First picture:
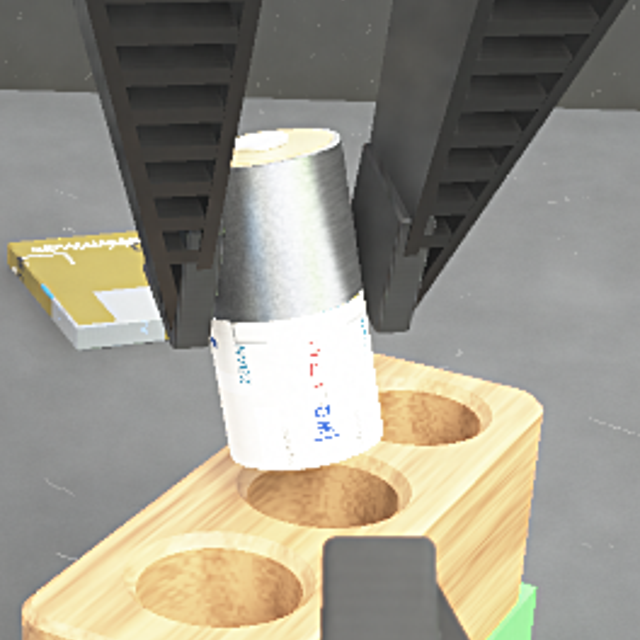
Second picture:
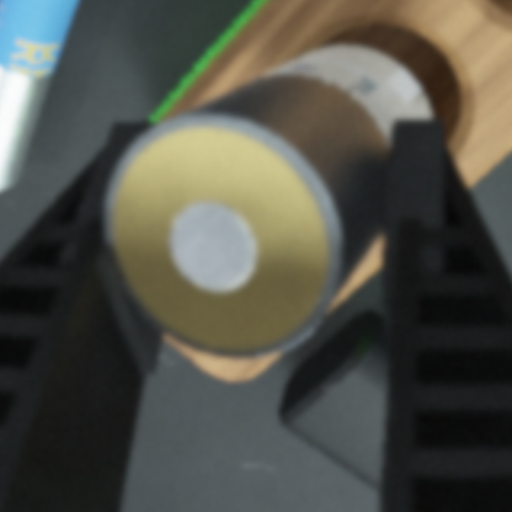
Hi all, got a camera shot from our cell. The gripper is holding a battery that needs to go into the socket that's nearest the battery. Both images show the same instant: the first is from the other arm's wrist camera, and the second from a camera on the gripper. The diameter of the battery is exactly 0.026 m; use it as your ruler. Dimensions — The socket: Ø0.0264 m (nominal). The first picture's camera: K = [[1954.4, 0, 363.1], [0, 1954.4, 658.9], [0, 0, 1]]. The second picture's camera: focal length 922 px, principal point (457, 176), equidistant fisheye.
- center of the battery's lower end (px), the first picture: (306, 443)
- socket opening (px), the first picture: (324, 486)
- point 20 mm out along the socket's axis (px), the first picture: (330, 379)
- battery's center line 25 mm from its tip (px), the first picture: (284, 299)
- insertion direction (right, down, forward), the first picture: [-0.07, 0.85, 0.53]
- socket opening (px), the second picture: (378, 106)
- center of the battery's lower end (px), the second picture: (348, 131)
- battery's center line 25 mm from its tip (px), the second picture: (295, 176)
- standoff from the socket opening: 8.9 mm
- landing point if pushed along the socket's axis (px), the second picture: (354, 110)
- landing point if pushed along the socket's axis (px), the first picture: (304, 490)
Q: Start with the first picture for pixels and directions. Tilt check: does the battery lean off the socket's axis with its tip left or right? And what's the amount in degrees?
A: 12° right
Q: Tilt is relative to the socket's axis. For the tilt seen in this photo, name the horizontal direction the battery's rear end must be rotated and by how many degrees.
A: Right, 12°
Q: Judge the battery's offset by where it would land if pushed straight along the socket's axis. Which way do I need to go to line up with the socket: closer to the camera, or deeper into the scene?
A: Deeper into the scene.
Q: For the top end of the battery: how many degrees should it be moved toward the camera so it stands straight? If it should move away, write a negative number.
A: +6°
